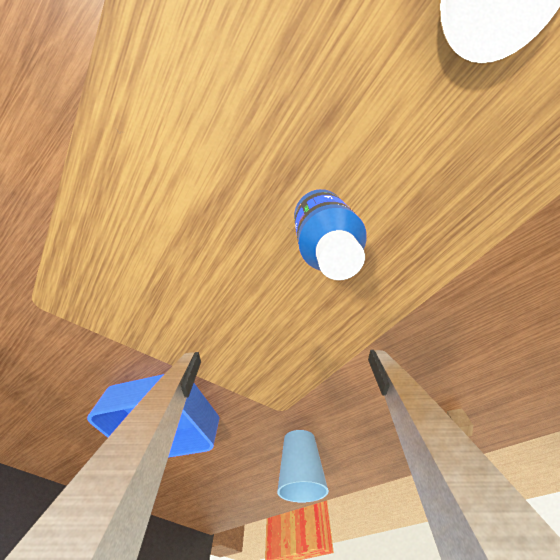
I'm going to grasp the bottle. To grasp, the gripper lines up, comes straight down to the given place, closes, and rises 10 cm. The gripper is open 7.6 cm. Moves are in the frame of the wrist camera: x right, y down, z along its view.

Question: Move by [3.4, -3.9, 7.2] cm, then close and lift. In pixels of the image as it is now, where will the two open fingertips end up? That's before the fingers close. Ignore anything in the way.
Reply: [277, 274] and [378, 272]

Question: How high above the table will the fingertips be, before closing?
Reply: 7.8 cm

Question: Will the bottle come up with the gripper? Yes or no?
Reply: No
